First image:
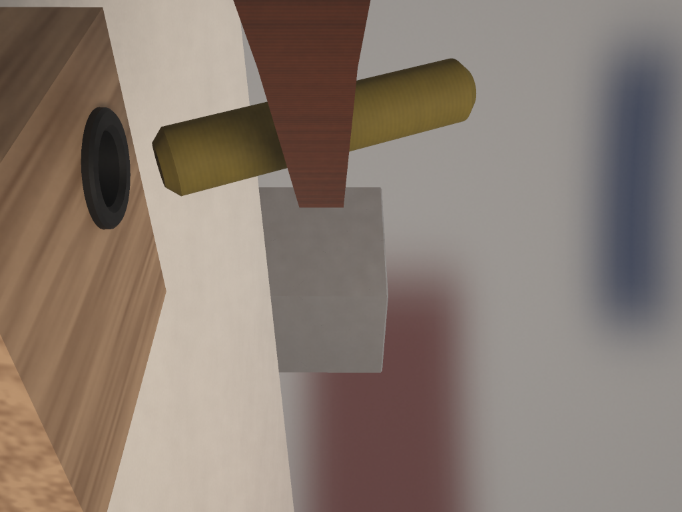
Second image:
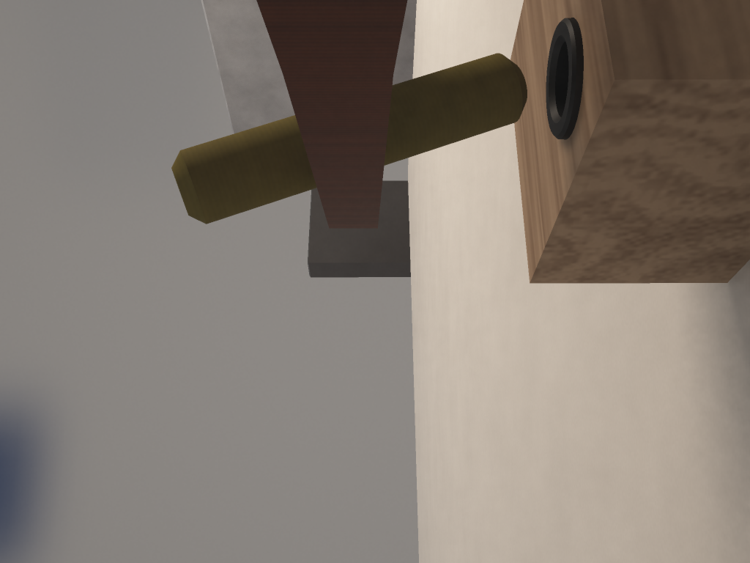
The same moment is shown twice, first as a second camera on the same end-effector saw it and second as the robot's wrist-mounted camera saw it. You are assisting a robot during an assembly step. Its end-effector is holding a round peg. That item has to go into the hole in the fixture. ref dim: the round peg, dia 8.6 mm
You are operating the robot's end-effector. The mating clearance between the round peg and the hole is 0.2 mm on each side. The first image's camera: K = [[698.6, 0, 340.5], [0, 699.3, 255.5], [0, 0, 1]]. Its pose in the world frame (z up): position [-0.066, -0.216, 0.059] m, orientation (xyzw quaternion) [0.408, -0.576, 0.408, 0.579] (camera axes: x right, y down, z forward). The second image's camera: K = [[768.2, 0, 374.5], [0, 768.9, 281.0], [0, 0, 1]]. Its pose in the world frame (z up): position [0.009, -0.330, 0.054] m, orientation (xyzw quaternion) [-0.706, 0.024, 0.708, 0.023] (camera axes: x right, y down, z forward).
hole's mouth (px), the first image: x=113, y=169
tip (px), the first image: x=158, y=165
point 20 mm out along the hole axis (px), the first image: x=280, y=169
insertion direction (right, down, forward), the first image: [-1.00, 0.00, 0.00]
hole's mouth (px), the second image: x=558, y=79
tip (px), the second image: x=515, y=85
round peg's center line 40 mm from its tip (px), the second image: x=200, y=185
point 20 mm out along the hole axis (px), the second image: x=395, y=80
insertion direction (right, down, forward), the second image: [1.00, 0.00, 0.00]
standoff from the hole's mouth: 5.3 mm
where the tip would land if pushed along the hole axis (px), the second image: x=558, y=84
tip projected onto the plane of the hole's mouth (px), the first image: x=115, y=164
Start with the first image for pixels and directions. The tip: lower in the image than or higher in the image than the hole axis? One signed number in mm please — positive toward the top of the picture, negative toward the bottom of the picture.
0.5
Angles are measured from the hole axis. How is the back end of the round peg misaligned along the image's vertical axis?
Tilted up
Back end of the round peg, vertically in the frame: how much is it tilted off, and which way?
14°, up
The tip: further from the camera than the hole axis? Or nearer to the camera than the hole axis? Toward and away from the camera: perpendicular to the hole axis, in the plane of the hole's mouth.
further
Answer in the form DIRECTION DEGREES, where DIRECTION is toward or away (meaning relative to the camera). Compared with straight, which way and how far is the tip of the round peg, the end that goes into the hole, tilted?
toward 18
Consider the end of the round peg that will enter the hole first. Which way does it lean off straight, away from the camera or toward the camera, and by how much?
Toward the camera, 18°
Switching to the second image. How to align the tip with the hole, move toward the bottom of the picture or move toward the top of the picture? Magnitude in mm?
up, 0.6 mm
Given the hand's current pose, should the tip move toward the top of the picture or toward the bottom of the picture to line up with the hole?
up
